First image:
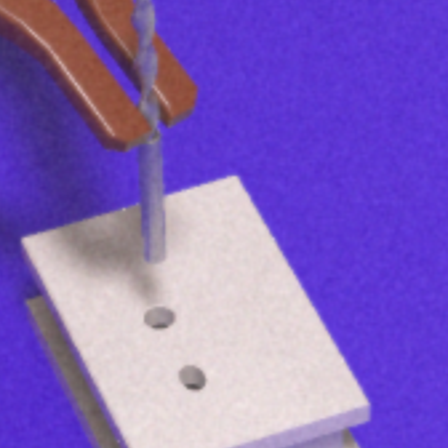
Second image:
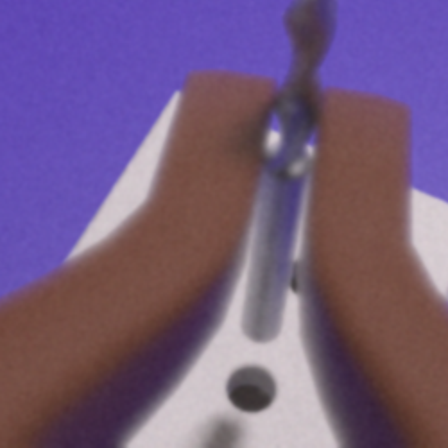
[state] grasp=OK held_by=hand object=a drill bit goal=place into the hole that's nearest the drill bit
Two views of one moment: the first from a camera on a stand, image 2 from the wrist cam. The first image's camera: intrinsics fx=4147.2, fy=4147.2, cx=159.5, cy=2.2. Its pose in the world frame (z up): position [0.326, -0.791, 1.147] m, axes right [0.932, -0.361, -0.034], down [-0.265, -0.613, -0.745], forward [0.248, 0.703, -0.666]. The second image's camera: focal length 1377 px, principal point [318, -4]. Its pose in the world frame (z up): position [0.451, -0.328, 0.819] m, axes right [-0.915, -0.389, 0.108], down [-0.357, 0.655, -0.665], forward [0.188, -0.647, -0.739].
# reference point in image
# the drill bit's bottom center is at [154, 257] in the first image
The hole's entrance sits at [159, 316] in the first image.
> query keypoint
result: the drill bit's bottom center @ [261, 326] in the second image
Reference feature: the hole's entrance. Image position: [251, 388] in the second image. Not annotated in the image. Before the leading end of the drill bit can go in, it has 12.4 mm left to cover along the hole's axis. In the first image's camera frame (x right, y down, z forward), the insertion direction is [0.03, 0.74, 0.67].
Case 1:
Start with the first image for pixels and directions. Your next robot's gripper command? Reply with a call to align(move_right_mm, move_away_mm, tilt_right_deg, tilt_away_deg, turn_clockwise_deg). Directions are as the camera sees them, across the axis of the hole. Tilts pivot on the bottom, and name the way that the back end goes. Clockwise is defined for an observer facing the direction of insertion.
align(0.2, -0.3, 0, 0, 0)
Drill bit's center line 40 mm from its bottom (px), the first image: [144, 56]
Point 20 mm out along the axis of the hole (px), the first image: [154, 221]
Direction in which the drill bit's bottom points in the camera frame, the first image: [0.03, 0.75, 0.67]
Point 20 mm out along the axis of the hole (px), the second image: [268, 277]
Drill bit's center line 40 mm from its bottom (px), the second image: [308, 24]
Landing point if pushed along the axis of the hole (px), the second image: [250, 391]
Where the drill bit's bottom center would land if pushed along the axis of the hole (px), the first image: [157, 315]
